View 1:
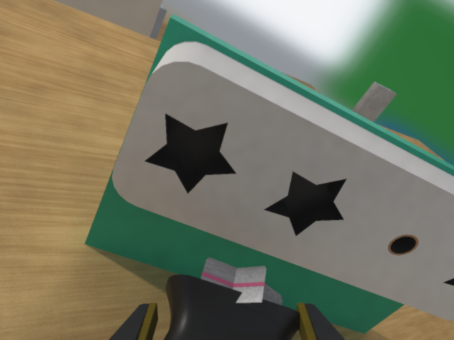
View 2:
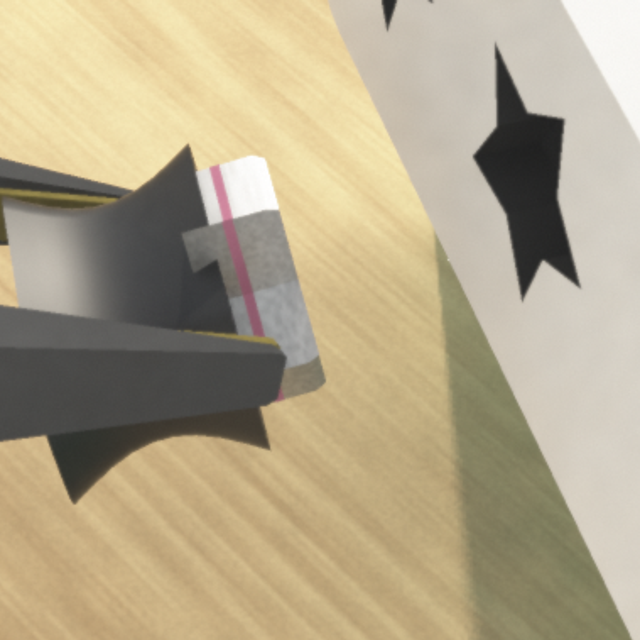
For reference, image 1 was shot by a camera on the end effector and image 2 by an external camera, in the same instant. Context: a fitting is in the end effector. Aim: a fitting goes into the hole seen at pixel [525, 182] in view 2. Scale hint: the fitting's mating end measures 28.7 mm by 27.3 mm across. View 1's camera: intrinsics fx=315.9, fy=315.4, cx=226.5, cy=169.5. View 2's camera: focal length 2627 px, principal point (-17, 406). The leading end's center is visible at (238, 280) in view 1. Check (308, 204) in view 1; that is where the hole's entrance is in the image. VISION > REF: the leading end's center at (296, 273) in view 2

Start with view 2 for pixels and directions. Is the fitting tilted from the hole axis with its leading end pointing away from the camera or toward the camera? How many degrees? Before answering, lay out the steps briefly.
If it were straight, the fitting would be seen about 75° from end-on
It's seen about 90° from end-on
Its back end leans 90 - 75 = 15° away from the camera, so its leading end points toward the camera
So: 15 deg toward

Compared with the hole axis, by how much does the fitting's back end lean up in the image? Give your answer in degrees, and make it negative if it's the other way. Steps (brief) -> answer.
Leading end at (296, 273)
20 mm back along its center line: (130, 320)
If it were straight, that would be at (130, 309)
The difference has a component of 11.4 px down in the image
At about 8.66 px/mm, that's 11.4 / 8.66 = 1.3 mm
Its back end leans asin(1.3 / 20) = 4° that way, so its leading end points up in the image
So: -4

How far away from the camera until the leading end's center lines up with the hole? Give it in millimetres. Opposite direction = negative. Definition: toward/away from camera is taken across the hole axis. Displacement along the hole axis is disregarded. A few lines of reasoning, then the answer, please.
View 2: leading end at (296, 273), hole at (525, 182)
View 1: leading end at (238, 280), hole at (308, 204)
Let g be the gap along the axis, d the offset away from view 2's camera, and s the offset downward in view 2
s ≈ 4.6 mm
In view 2 it looks 27.5 mm out along the axis: 0.94 g + 0.35 d = 27.5
In view 1 it looks -28.4 mm across the axis (right is positive): -1.0 d + 0.05 s = -28.4
Solving: g = 18.6 mm, d = 28.6 mm
So: -28.6

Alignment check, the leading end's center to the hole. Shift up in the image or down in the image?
Up

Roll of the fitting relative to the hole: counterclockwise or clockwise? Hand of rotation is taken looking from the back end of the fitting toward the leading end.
Counterclockwise

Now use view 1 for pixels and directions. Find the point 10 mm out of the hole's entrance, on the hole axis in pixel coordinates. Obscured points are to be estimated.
(315, 225)

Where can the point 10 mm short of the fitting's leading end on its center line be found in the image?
(231, 311)

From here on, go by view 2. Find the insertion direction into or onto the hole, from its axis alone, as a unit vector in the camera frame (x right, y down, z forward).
[0.97, -0.21, 0.14]

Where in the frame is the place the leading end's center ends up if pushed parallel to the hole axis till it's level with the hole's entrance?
(448, 241)

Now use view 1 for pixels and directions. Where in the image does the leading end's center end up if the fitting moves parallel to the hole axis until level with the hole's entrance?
(236, 238)
